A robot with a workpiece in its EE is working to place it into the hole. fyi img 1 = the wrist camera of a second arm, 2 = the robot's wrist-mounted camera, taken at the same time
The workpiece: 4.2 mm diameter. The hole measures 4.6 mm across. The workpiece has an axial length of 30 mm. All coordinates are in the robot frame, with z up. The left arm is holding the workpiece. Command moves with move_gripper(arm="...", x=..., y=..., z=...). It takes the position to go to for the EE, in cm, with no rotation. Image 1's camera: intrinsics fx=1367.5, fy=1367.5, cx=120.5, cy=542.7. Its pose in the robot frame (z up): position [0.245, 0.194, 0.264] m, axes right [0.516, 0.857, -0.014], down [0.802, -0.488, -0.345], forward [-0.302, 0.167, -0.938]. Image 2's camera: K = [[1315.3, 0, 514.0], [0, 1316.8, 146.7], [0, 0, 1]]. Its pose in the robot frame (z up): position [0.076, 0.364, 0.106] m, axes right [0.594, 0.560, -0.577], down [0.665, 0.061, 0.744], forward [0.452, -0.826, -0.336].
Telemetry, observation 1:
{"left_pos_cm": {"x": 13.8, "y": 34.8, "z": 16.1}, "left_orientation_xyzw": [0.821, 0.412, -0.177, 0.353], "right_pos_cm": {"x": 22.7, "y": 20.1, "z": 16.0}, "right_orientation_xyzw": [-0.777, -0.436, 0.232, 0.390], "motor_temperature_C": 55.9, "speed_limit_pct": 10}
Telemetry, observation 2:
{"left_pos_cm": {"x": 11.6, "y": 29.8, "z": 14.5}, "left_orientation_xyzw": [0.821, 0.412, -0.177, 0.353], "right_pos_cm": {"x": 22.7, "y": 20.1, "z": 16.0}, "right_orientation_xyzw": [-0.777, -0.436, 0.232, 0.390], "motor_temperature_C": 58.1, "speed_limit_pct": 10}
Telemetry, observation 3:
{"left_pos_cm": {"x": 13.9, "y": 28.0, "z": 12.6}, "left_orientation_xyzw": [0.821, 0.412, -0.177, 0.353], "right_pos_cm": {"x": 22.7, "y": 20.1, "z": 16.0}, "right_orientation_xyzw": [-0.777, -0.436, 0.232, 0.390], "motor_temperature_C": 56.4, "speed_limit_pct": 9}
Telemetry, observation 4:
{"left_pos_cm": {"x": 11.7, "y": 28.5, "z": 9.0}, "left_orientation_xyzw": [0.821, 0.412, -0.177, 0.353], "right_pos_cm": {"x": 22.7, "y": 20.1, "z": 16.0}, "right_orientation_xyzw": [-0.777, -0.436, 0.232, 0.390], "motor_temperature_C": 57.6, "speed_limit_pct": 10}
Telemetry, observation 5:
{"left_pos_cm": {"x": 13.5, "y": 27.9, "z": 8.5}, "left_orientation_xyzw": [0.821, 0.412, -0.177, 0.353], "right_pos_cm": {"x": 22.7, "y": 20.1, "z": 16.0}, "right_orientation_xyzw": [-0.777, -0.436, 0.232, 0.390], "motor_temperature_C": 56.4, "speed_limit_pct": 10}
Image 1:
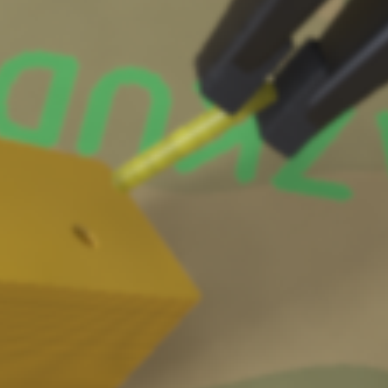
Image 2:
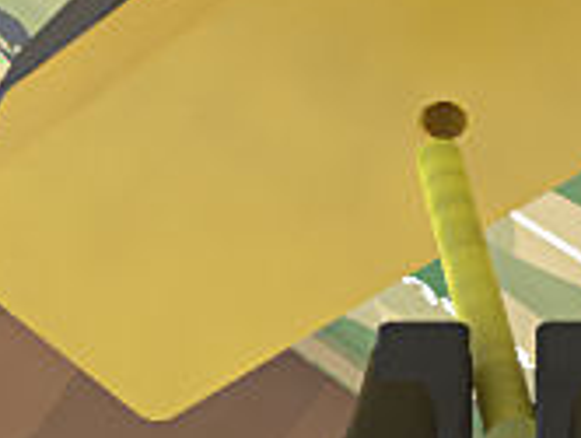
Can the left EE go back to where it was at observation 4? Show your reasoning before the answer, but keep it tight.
Now at {"x": 13.5, "y": 27.9, "z": 8.5}
Move by {"x": -1.8, "y": 0.6, "z": 0.5}
x: 13.5 - 1.8 = 11.7
y: 27.9 + 0.6 = 28.5
z: 8.5 + 0.5 = 9.0
Answer: move_gripper(arm="left", x=11.7, y=28.5, z=9.0)
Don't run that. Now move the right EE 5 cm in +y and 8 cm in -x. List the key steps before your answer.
Now at {"x": 22.7, "y": 20.1, "z": 16.0}
Move by {"x": -8.0, "y": 5.0, "z": 0.0}
x: 22.7 - 8.0 = 14.7
y: 20.1 + 5.0 = 25.1
z: 16.0 + 0.0 = 16.0
Answer: move_gripper(arm="right", x=14.7, y=25.1, z=16.0)
